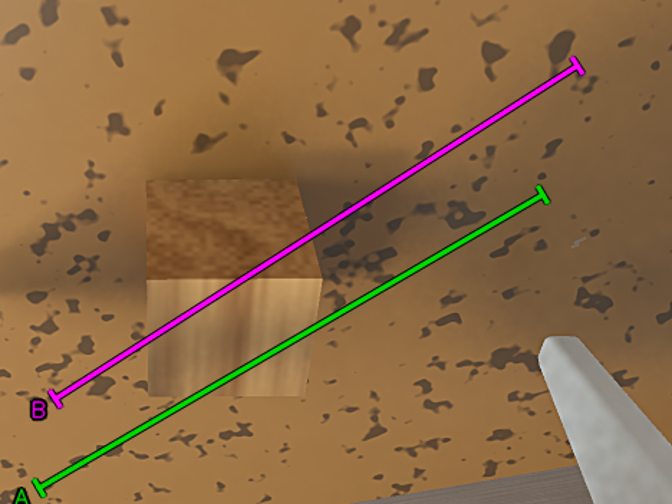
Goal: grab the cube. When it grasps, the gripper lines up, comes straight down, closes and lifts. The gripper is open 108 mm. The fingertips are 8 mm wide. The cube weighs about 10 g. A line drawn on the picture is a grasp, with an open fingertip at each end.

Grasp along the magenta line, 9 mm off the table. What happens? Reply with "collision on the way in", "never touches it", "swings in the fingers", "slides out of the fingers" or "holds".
holds
